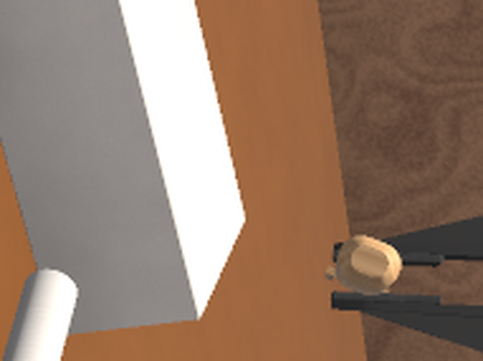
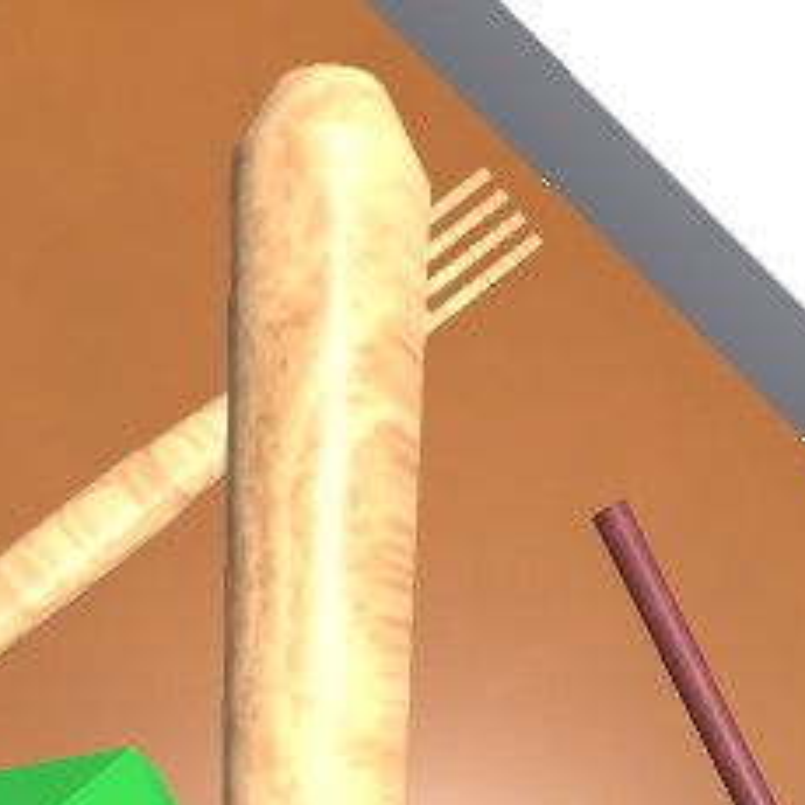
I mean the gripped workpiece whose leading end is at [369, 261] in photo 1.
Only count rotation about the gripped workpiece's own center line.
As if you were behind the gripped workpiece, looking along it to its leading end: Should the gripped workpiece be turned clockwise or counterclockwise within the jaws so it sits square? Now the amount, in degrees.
clockwise, 18 degrees
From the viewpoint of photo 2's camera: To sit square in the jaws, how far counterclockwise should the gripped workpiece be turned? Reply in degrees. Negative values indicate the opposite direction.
-18
